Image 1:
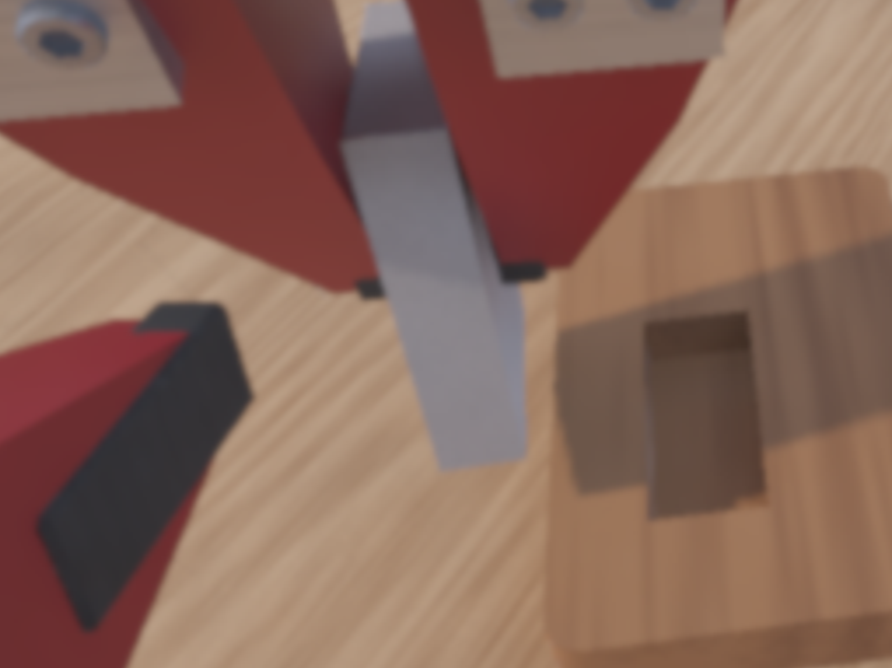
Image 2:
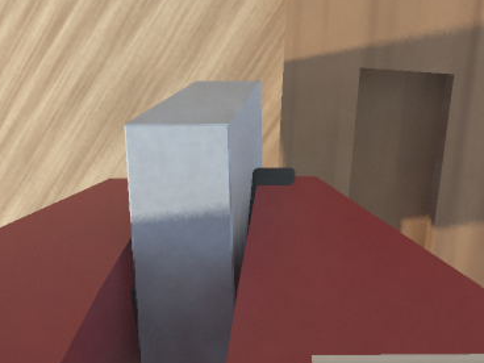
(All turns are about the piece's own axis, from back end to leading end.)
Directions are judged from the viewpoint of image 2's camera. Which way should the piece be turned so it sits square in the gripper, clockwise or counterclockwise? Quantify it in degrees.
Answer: 0 degrees

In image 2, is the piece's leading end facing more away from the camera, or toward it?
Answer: Away

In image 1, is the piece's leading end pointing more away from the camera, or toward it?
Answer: Away

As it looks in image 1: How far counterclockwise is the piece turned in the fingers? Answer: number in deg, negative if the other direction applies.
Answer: 0
